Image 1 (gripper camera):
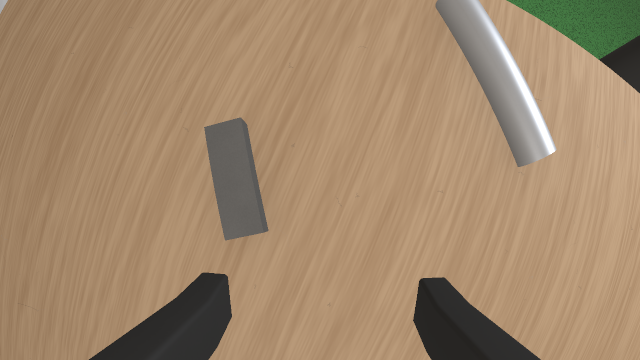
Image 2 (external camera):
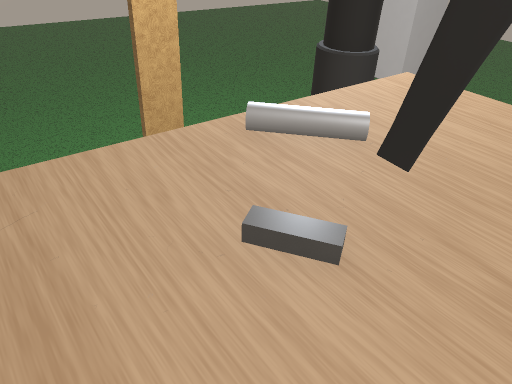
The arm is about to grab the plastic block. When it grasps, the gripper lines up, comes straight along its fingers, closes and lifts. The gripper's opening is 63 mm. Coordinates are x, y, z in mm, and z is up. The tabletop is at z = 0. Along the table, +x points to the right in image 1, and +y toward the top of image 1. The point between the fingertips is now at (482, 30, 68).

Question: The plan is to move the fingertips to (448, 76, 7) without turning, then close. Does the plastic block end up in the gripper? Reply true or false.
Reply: true
